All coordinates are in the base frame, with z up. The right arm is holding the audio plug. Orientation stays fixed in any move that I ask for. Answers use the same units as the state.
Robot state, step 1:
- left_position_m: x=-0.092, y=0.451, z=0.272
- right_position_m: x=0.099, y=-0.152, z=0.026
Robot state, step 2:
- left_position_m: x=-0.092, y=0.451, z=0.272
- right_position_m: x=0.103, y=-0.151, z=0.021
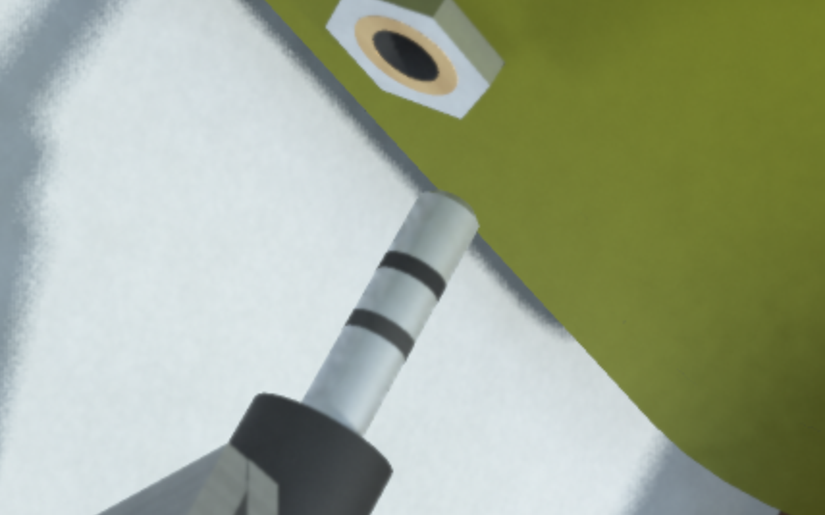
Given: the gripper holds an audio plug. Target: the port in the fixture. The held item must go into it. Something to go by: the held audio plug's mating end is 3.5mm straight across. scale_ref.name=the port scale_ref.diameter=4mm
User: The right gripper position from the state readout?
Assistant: x=0.103, y=-0.151, z=0.021
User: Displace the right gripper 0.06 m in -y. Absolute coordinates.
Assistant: x=0.103, y=-0.211, z=0.021
